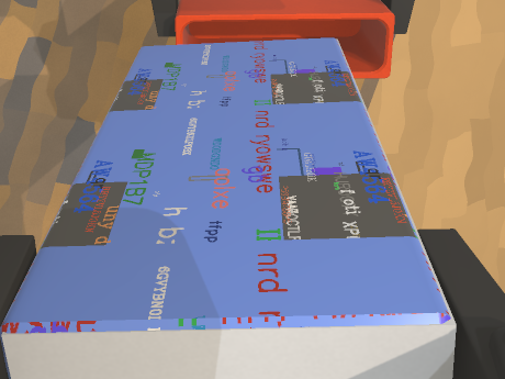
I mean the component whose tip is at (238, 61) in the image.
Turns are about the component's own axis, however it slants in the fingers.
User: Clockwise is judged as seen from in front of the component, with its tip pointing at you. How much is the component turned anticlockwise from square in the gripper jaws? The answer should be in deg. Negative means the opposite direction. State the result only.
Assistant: -2.9
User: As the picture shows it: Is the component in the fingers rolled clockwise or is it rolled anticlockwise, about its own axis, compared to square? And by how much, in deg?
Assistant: Anticlockwise, 2.9°
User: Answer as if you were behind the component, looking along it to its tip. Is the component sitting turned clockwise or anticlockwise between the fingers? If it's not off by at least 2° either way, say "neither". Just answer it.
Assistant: Anticlockwise
